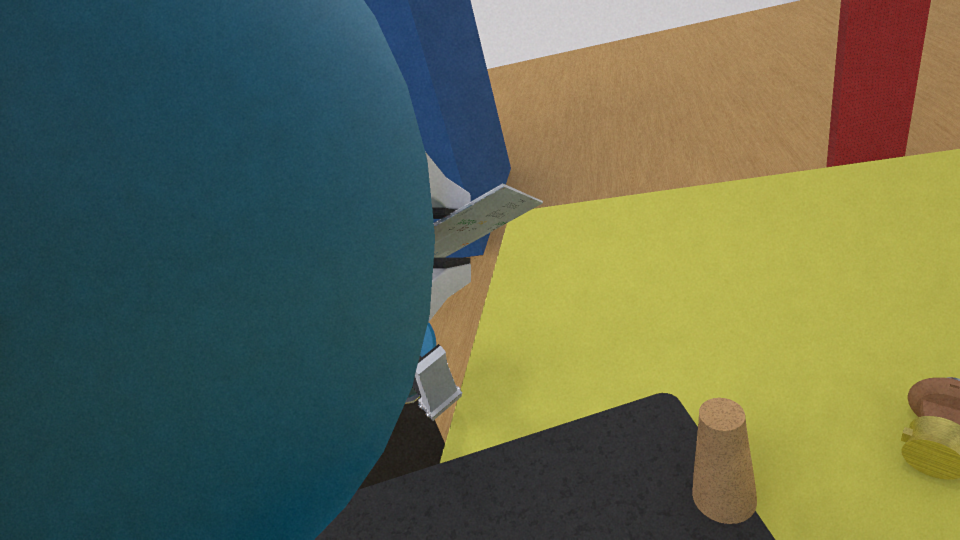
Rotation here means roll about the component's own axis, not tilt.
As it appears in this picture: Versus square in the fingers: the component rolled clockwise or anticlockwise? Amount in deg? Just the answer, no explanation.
28° anticlockwise
